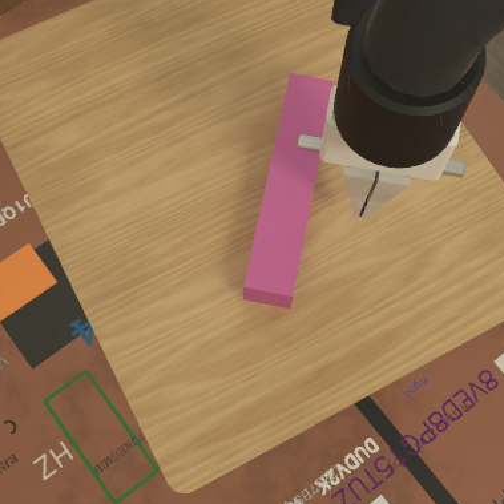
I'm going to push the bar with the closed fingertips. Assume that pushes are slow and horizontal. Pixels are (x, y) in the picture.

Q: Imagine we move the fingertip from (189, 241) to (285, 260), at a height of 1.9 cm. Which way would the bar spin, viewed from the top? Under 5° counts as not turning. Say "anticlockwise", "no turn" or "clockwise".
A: anticlockwise
